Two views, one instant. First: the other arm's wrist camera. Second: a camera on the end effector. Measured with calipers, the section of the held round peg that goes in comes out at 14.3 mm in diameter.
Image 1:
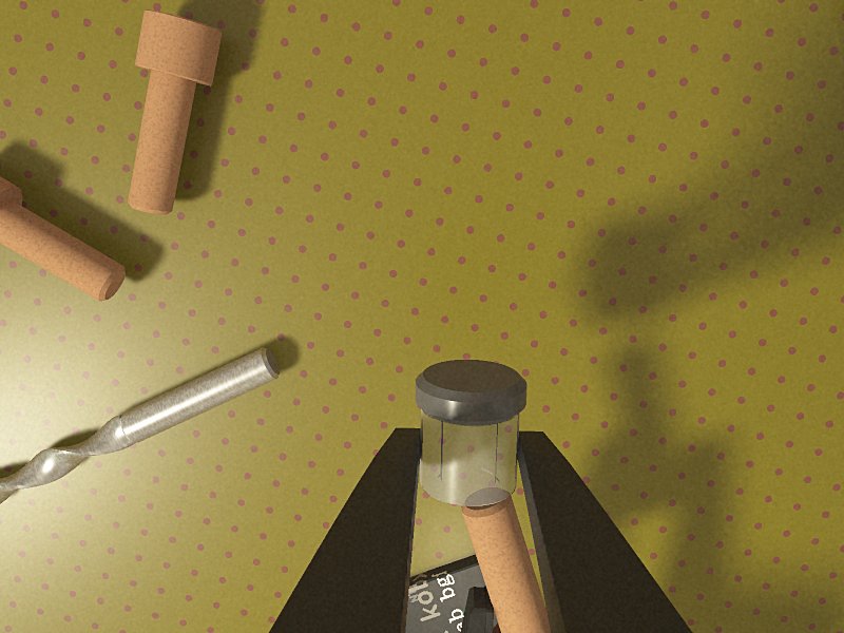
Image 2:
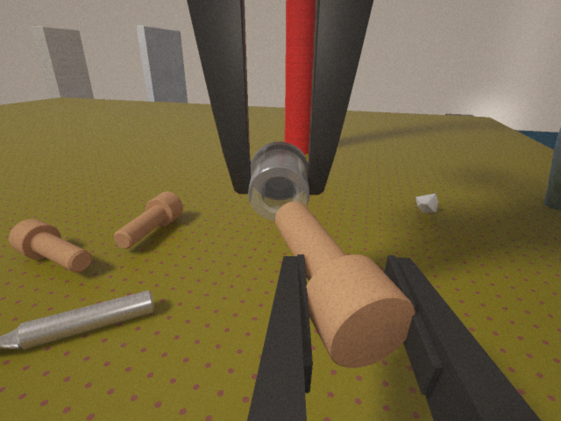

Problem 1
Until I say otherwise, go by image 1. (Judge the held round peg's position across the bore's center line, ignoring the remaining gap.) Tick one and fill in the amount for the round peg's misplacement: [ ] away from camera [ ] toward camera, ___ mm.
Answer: Away from camera, 5.6 mm
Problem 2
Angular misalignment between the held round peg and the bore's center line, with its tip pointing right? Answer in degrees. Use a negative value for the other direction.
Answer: -18
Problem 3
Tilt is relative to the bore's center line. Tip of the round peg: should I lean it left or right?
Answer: Right.
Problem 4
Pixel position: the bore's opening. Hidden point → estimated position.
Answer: (468,482)
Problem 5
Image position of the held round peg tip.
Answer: (484,498)
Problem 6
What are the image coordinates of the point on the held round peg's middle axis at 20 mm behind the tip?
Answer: (504,560)
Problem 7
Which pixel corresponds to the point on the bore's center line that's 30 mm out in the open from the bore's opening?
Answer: (465,581)
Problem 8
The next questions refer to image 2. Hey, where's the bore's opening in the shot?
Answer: (278,195)
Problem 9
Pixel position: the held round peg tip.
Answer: (290,215)
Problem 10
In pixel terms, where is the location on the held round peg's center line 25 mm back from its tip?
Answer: (315,250)
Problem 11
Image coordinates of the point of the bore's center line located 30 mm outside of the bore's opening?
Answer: (278,235)
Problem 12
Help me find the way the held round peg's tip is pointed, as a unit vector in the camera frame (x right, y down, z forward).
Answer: [-0.30, -0.46, 0.84]
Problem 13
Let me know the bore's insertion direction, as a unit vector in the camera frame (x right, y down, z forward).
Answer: [0.01, -0.48, 0.88]
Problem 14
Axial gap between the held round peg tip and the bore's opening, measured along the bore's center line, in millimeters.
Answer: 7.5 mm
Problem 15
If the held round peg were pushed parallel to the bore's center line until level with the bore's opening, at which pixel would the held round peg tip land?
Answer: (290,207)
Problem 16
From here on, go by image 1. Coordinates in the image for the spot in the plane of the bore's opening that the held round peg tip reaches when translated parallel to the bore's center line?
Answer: (485,473)
